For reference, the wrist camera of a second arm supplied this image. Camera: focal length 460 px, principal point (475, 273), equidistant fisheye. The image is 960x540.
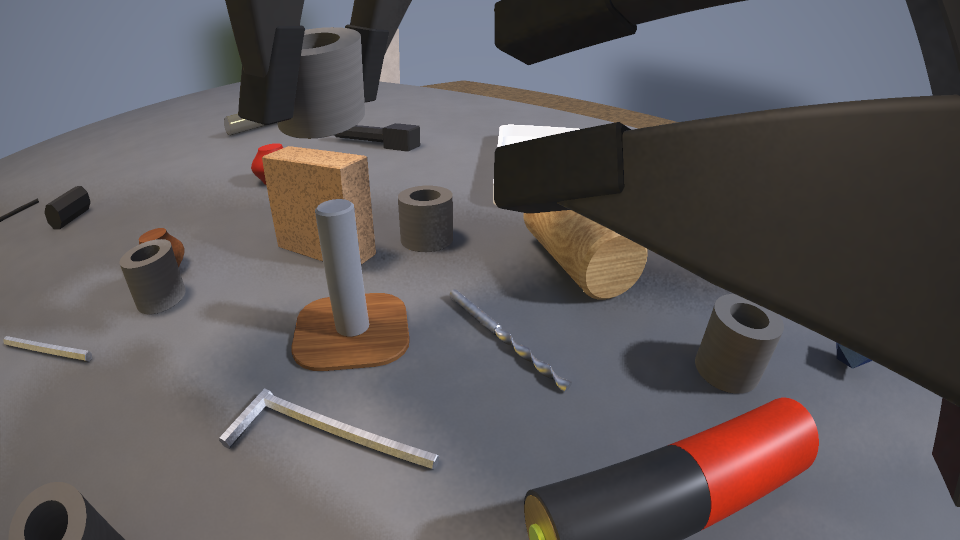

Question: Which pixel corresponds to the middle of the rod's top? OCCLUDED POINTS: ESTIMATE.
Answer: (334, 205)
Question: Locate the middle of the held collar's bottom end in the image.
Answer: (321, 117)
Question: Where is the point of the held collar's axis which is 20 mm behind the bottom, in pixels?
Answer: (313, 45)
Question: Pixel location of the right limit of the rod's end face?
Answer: (351, 203)
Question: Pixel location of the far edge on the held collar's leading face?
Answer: (319, 100)
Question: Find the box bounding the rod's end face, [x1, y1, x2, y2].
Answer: [317, 199, 351, 212]
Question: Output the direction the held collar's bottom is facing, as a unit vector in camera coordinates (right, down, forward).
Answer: [-0.07, 0.70, 0.72]
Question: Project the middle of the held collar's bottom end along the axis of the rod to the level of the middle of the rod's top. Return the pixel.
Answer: (331, 205)
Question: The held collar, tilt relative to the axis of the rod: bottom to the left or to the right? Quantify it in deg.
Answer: right, 2°
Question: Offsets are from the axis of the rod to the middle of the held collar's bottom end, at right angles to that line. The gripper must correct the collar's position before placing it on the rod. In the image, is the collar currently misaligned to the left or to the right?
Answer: To the left
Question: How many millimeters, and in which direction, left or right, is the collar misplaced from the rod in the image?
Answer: 0.9 mm, left
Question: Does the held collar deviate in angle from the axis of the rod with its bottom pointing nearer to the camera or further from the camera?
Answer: further
